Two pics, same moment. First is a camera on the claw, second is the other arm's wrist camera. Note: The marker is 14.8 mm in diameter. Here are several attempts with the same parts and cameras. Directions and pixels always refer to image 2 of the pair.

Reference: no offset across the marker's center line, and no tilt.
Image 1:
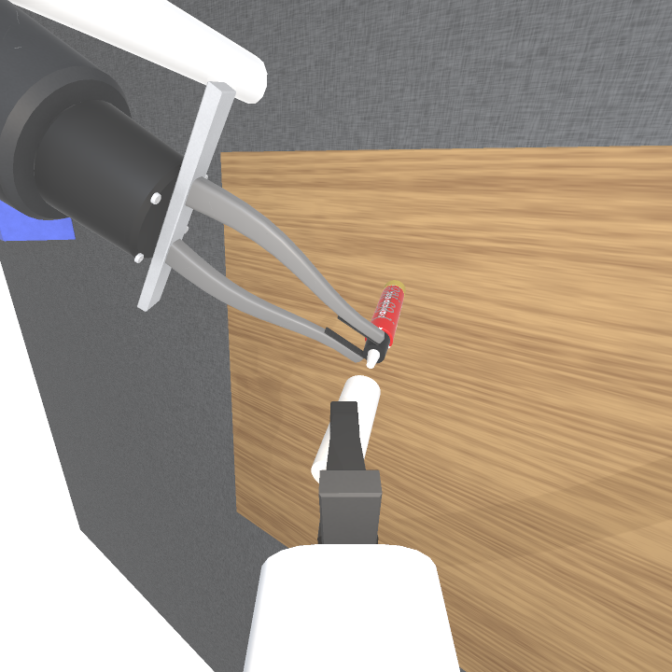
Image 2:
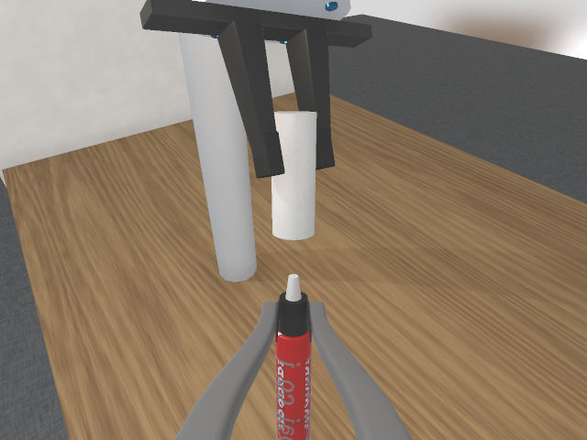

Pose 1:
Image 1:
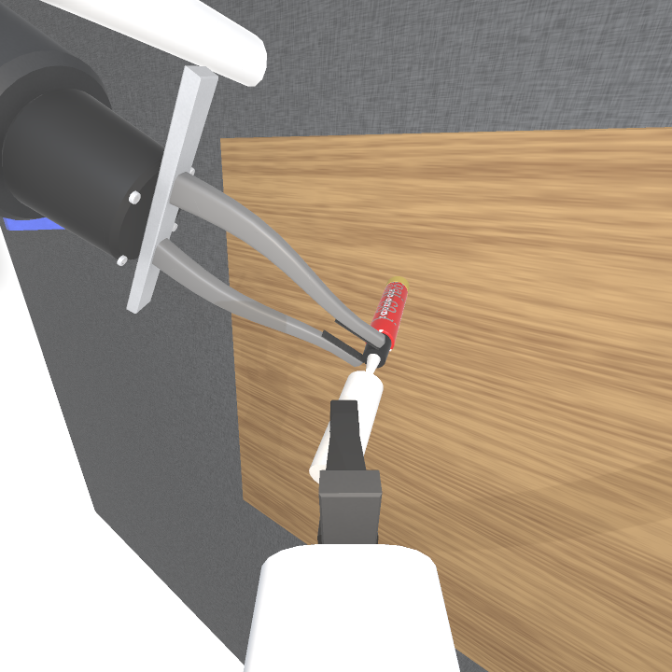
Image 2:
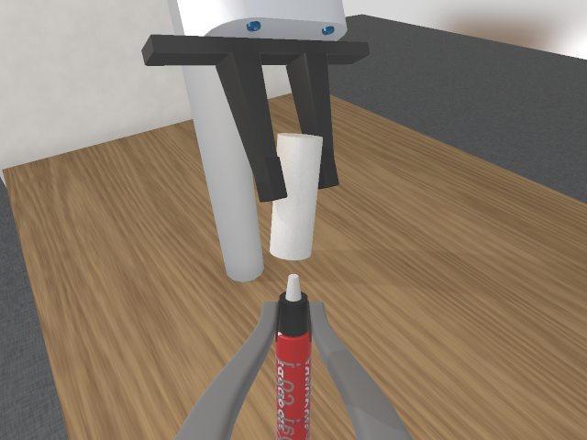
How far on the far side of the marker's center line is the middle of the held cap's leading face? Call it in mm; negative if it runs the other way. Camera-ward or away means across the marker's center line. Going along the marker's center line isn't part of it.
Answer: -0.8

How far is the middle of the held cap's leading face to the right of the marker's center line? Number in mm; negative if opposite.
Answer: -1.4

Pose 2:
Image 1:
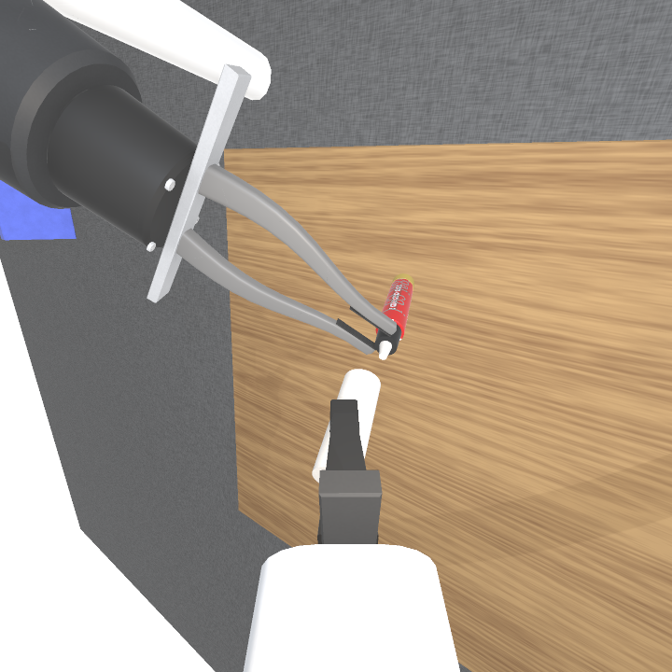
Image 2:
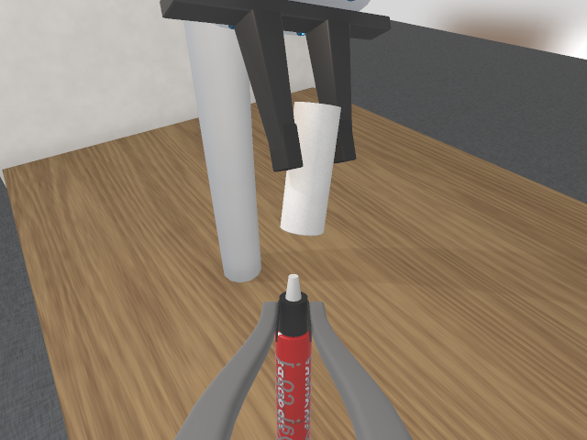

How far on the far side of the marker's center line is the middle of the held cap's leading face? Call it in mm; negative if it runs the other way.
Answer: -5.3

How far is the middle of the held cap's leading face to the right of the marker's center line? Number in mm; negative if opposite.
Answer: 3.6

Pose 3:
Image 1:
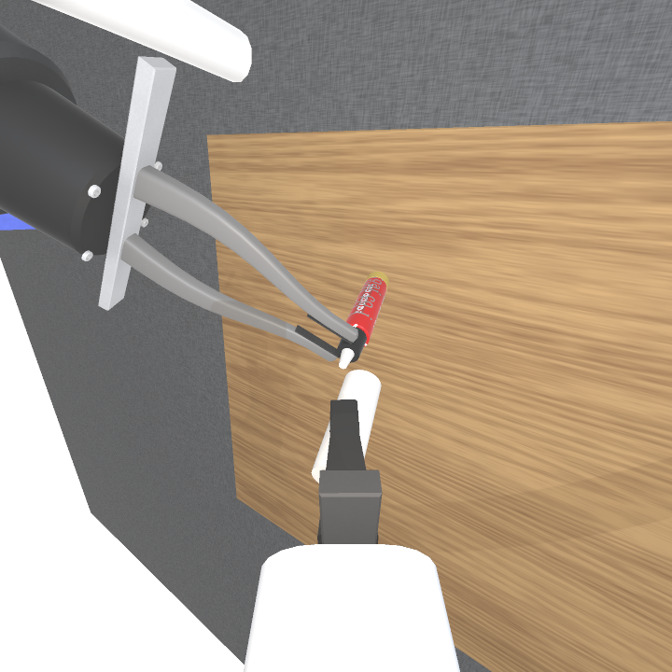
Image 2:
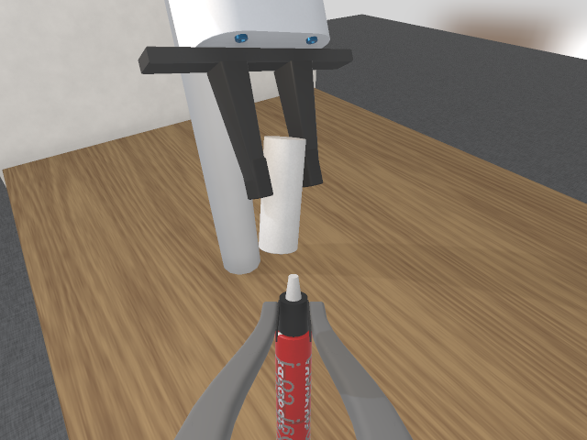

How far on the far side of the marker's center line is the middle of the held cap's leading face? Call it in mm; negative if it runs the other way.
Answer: 11.0

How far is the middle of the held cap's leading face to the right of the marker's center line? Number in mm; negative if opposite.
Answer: -7.1

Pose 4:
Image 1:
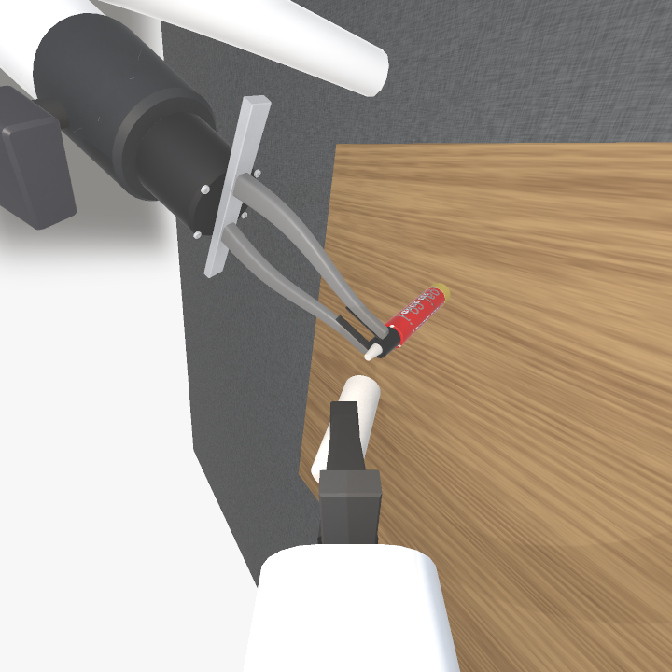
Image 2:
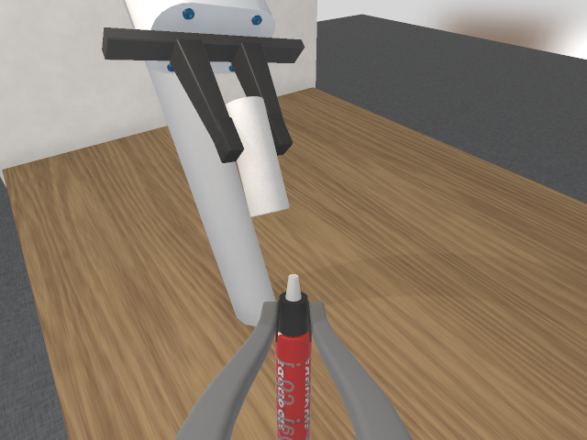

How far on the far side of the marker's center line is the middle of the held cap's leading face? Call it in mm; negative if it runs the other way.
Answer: 10.5

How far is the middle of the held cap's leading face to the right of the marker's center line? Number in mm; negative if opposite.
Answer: -10.3
